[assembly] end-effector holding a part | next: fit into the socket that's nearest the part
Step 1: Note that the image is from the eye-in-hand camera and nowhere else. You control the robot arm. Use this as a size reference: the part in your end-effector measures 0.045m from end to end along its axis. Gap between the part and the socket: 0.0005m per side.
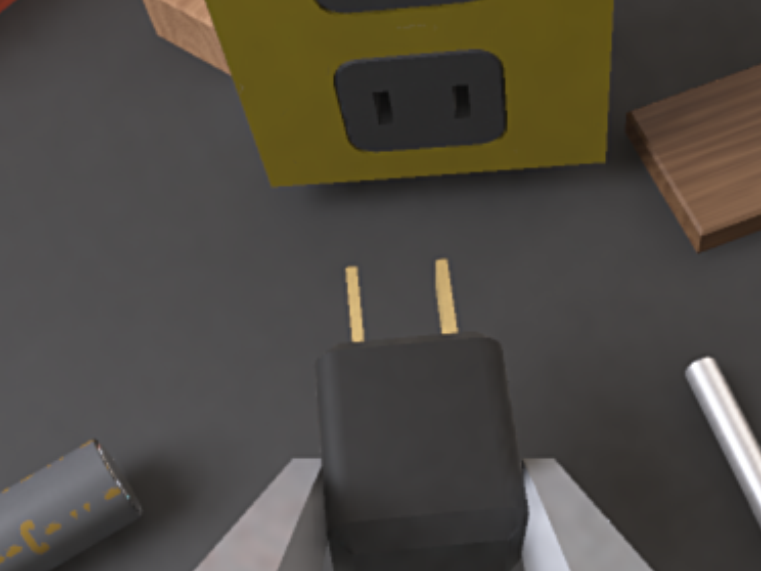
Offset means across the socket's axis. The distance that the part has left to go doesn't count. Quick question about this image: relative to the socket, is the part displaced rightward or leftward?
It's displaced leftward.
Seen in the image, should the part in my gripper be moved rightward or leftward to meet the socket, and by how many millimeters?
Rightward, 3.7 mm
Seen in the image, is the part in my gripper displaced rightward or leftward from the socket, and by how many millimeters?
Leftward, 3.7 mm
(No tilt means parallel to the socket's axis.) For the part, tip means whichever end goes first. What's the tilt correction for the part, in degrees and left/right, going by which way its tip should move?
6° right
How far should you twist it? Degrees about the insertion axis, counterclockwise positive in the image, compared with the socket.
+6
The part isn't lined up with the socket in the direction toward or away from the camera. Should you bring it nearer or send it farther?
Farther
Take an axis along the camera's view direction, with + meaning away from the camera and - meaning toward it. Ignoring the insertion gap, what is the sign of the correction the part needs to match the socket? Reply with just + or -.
+
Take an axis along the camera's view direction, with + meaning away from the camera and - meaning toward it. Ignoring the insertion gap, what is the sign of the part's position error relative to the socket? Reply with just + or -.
-
